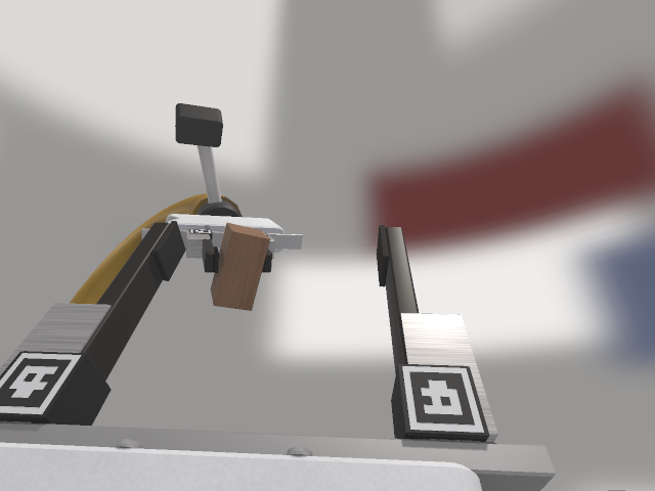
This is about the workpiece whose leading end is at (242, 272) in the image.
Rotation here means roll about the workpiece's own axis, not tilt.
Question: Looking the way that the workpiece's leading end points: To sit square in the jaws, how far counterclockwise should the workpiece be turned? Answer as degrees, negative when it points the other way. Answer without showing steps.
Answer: -11
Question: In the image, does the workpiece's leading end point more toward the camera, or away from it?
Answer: toward
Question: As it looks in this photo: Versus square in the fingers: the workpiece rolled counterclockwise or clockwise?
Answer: clockwise
